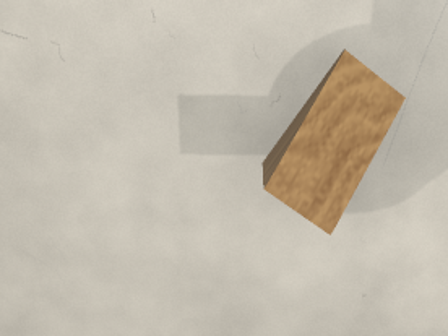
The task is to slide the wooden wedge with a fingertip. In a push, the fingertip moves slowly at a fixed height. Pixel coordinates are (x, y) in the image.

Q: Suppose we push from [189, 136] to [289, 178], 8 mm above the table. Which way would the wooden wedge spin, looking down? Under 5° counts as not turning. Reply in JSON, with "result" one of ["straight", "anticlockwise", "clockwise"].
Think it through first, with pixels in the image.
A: In the image, it goes mostly right.
The center of mass is at [323, 153].
The push's line passes below the center of mass.
Pushing right, below the center of mass, turns it counterclockwise.
Answer: {"result": "anticlockwise"}
